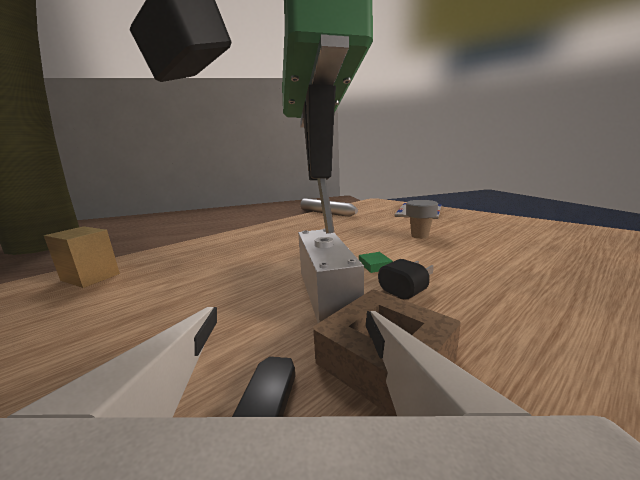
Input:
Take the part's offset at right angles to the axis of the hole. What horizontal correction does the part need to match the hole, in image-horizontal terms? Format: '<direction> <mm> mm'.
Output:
left 4.7 mm
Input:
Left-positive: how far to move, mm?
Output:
4.7 mm
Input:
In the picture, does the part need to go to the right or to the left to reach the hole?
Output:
It needs to go to the left.
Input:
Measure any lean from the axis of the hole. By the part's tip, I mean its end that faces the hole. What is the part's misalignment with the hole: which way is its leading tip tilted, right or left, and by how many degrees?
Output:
Right, 7 degrees
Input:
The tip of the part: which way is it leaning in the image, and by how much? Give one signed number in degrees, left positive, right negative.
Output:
-7°
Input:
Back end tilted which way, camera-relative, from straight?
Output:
Away from the camera.
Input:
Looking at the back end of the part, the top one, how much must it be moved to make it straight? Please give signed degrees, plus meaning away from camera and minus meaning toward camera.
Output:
-13°
